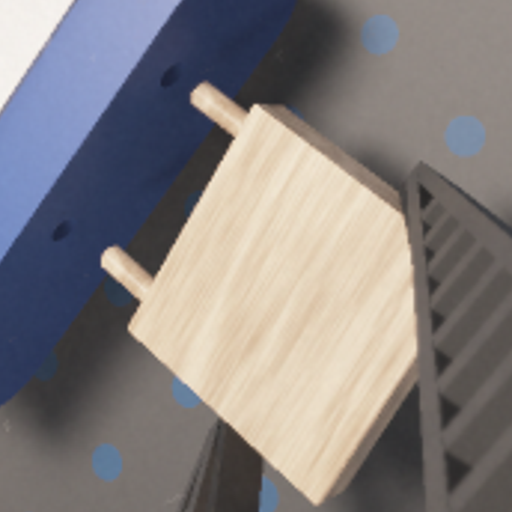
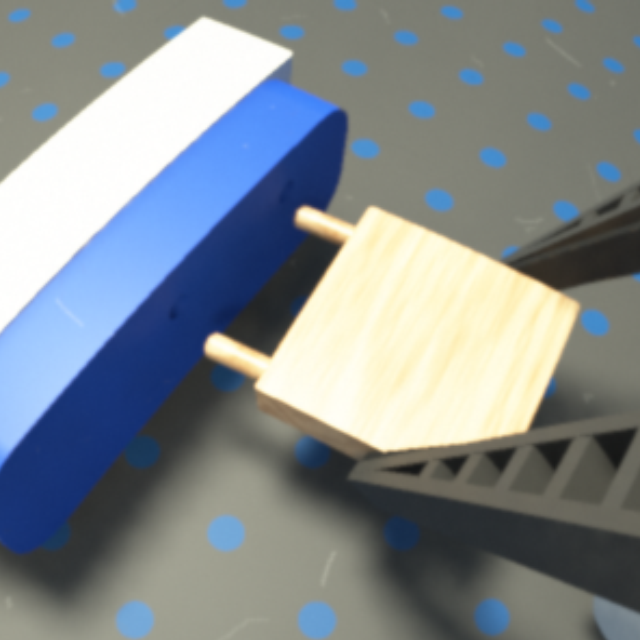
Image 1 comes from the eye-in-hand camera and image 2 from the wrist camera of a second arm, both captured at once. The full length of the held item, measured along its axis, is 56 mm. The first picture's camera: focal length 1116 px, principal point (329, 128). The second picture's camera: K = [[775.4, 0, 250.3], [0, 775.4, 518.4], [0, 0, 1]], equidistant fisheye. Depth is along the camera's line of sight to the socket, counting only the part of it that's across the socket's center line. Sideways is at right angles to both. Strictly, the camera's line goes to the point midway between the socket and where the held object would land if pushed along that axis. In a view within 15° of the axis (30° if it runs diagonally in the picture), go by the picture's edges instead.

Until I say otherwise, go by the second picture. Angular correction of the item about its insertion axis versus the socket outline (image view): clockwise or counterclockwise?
clockwise
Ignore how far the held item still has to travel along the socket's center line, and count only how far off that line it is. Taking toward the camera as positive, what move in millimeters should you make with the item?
4 mm
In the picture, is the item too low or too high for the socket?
It's too low in the picture.
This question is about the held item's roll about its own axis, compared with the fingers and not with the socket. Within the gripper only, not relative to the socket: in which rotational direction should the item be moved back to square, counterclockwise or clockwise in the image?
Clockwise
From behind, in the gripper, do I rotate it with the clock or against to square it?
with
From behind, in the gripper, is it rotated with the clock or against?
against
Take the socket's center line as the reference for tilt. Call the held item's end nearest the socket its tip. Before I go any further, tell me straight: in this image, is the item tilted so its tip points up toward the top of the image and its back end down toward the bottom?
No
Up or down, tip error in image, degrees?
Down 6°
